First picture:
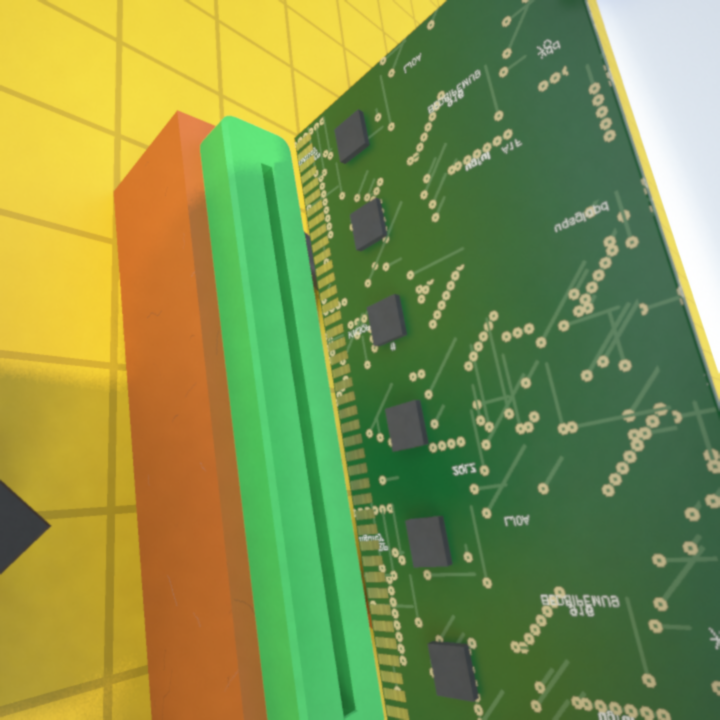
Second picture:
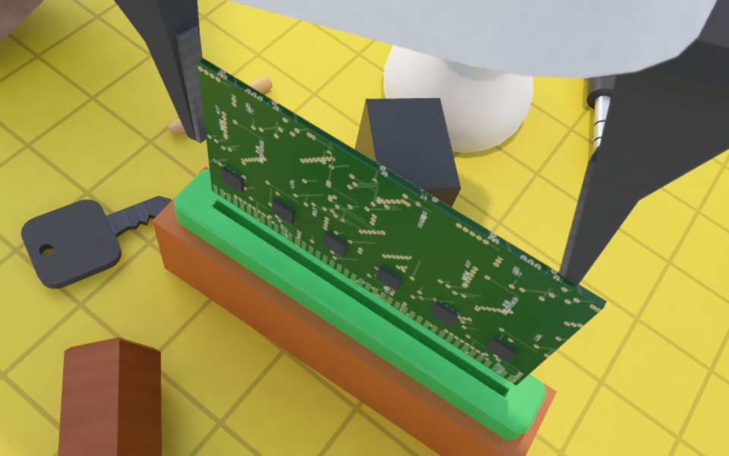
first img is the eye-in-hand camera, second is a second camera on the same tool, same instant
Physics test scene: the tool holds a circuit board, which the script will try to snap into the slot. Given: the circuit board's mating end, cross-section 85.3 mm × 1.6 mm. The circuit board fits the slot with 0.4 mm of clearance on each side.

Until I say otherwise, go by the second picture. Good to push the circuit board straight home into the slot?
Yes. It's lined up and straight, so push it straight in.

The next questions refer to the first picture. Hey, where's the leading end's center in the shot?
(337,392)

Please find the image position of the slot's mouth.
(303,405)

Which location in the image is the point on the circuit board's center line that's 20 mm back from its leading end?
(448,353)

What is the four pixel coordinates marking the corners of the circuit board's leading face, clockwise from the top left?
(294,149), (302,152), (391,698), (383,703)

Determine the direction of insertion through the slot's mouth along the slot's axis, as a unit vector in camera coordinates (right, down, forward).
[-0.70, 0.29, 0.65]

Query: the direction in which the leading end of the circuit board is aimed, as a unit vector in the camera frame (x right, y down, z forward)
[-0.70, 0.28, 0.66]

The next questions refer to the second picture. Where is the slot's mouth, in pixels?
(355,294)

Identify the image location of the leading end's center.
(359,281)

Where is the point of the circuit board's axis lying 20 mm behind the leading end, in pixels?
(371,241)

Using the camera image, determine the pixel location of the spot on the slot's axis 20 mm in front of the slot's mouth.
(366,258)

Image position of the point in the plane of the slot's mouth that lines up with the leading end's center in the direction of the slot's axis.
(354,295)

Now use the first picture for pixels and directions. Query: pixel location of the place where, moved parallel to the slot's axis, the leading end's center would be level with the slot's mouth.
(304,405)
